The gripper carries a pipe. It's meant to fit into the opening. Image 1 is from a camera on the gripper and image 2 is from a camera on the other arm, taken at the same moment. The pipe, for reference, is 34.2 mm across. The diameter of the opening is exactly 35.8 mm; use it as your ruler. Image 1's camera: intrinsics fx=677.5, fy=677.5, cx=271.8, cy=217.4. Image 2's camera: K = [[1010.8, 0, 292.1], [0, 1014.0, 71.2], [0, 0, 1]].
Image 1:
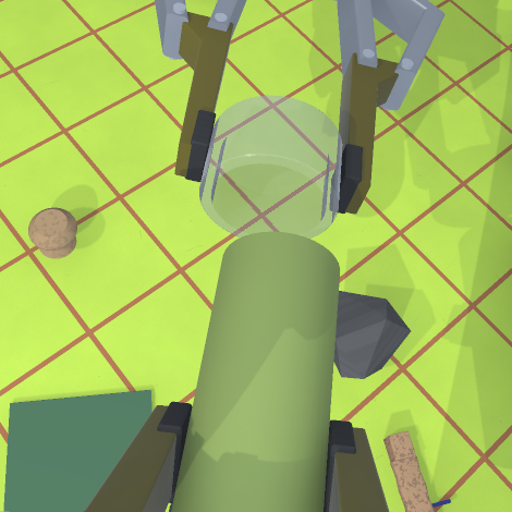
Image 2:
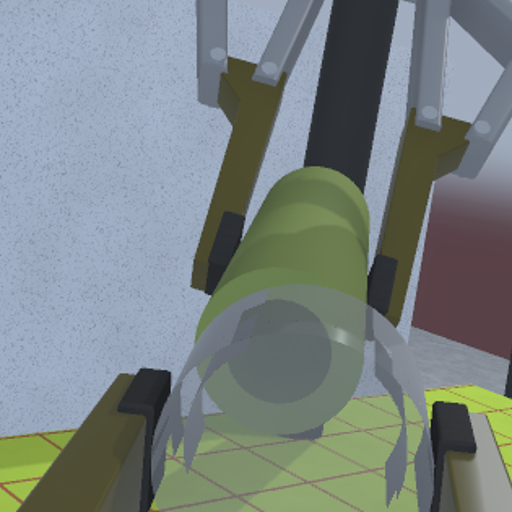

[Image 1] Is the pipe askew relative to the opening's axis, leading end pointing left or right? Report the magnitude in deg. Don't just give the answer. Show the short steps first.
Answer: Leading end at (280, 267)
50 mm back along its center line: (258, 437)
If it were straight, that would be at (260, 437)
The difference has a component of 2.0 px left
At about 4.12 px/mm, that's 2.0 / 4.12 = 0.5 mm
Its tail end leans asin(0.5 / 50) = 1° that way, so its leading end points right
So: Right, 1°

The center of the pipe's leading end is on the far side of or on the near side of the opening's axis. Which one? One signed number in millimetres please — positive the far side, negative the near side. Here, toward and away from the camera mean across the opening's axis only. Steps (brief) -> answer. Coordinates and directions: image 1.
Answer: Image 1: leading end at (280, 267), opening at (268, 203)
Image 2: leading end at (278, 351), opening at (302, 403)
Let g be the gap along the axis, d the offset away from image 1's camera, and s the offset to the right in image 1
s ≈ 6.3 mm
In image 1 it looks 17.8 mm out along the axis: 0.77 g + 0.63 d - 0.01 s = 17.8
In image 2 it looks 8.9 mm out along the axis: 0.39 g - 0.92 d + 0.06 s = 8.9
Solving: g = 22.9 mm, d = 0.4 mm
So: +0.4

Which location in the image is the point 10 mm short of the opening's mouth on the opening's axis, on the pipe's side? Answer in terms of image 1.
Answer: (264, 229)

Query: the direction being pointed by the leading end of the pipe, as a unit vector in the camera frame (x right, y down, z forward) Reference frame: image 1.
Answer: [0.12, -0.78, 0.62]

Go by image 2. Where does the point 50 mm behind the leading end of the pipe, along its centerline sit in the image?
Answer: (298, 280)

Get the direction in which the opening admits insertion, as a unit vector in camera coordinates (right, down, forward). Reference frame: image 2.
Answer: [-0.08, 0.08, -0.99]

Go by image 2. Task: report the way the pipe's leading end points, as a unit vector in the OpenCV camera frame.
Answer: [-0.09, 0.08, -0.99]

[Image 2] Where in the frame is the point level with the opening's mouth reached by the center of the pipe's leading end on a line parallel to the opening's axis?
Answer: (266, 397)

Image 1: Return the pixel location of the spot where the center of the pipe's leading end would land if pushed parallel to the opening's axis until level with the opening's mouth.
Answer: (288, 207)

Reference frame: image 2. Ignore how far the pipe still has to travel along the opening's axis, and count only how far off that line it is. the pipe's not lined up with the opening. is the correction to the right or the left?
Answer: to the right
